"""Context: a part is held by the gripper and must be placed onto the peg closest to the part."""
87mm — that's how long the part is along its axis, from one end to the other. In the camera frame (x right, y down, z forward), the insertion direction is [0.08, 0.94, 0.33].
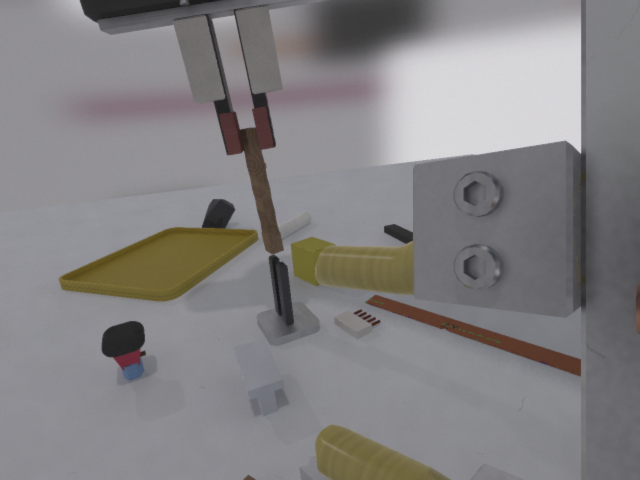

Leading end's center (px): (274,250)
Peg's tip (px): (273,256)
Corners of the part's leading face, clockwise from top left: (265,250), (277,246), (284,250), (272,255)
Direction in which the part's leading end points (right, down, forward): [0.15, 0.92, 0.37]
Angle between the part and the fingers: 0°
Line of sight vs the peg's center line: 69°
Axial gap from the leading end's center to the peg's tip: 3.5 mm
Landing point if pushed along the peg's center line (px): (275,254)

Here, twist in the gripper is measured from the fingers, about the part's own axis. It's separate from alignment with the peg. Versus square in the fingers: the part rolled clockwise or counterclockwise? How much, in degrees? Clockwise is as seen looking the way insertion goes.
Hard to tell from this view: somewhere between 18° counterclockwise and 47° counterclockwise. I'd look again from closer, or from another side.

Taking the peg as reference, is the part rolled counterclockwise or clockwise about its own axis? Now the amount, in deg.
Can't tell exactly from this view: probably between 18° clockwise and 11° counterclockwise. I'd look again from closer, or from another side.

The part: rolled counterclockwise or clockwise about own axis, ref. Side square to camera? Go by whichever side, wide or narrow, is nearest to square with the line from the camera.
Counterclockwise

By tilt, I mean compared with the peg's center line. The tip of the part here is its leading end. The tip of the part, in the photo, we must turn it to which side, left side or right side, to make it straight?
left

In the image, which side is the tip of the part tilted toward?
Right
